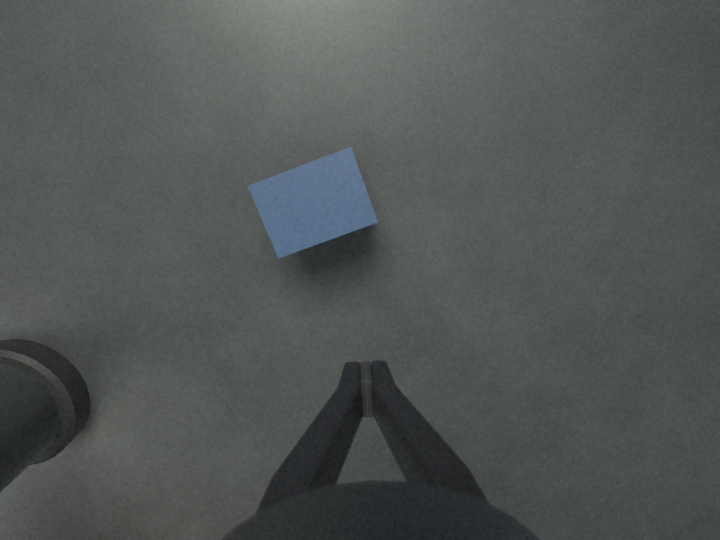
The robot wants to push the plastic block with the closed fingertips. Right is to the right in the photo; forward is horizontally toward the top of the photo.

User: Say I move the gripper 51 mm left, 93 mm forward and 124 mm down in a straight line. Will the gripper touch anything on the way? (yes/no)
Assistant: yes
